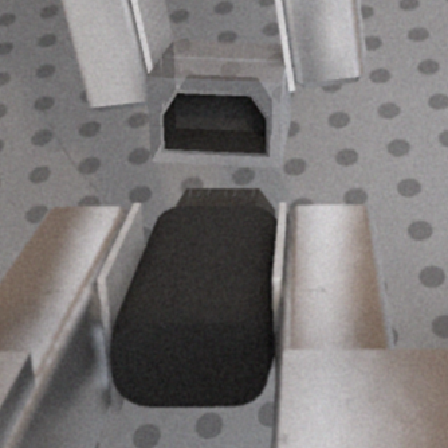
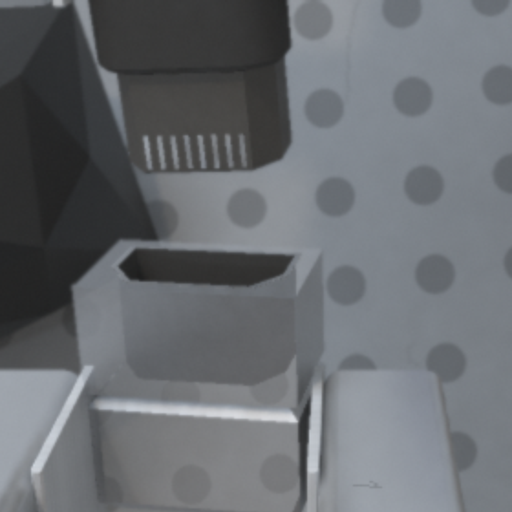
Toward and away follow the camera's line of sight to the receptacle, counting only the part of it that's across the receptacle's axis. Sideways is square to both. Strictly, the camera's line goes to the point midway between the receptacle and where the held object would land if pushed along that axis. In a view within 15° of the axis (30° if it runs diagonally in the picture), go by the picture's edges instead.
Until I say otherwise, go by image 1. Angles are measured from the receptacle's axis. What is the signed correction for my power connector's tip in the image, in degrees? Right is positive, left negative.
2°

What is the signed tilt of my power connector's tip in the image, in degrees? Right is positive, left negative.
-2°

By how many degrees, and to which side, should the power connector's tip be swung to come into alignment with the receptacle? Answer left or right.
2 degrees, right

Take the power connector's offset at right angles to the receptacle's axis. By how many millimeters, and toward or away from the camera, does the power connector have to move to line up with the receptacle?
11 mm toward the camera.

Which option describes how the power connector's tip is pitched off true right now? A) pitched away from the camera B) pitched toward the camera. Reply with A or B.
A

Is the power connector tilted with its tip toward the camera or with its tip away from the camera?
It's tilted 4° with its tip away from the camera.

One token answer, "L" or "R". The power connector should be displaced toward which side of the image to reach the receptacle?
L

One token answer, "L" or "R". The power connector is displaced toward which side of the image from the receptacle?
R

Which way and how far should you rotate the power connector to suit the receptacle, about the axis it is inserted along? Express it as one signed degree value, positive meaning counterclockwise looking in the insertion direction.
-2°

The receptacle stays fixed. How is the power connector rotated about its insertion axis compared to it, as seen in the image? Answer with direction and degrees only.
counterclockwise 2 degrees

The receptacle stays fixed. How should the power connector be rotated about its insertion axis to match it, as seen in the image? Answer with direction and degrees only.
clockwise 2 degrees
